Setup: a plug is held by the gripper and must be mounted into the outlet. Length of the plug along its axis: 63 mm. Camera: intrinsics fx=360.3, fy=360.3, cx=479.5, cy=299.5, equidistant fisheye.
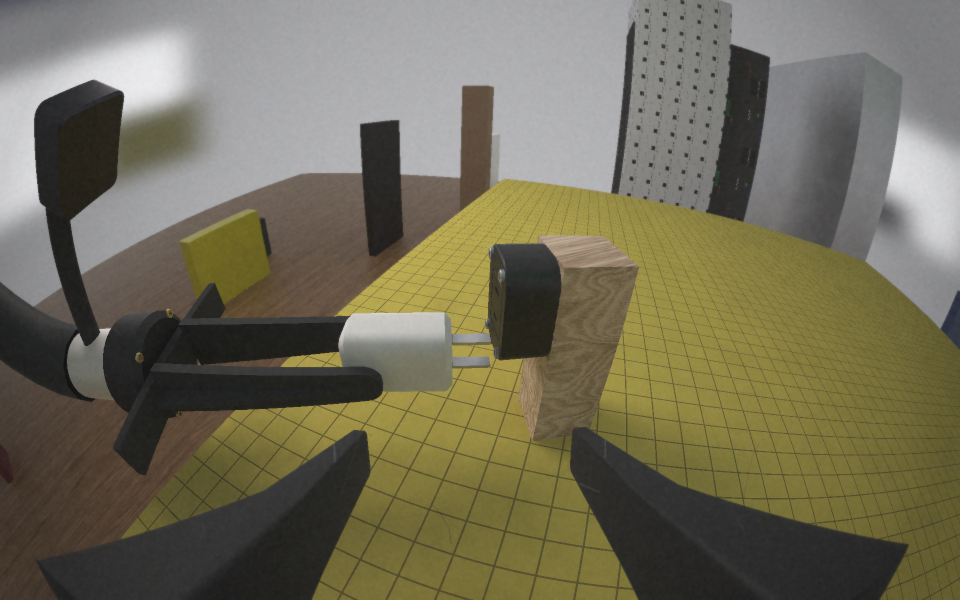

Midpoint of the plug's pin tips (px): (490, 350)
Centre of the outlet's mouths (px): (496, 304)
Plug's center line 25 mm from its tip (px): (433, 352)
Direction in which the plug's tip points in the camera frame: [1.00, -0.01, 0.10]
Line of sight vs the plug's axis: 83°
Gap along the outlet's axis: 2.7 mm
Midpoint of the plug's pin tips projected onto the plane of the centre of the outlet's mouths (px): (496, 350)

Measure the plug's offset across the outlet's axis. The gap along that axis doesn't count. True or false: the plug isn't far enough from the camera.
False

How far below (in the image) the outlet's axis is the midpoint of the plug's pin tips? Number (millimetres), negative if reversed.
+20.0

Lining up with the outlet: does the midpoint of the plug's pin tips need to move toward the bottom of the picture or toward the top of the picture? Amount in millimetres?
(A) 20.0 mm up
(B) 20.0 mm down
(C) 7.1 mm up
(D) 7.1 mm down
A

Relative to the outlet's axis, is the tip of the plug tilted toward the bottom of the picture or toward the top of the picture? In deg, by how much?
2° down

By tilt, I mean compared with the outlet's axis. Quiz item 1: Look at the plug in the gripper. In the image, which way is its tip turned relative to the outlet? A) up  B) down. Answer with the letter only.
B
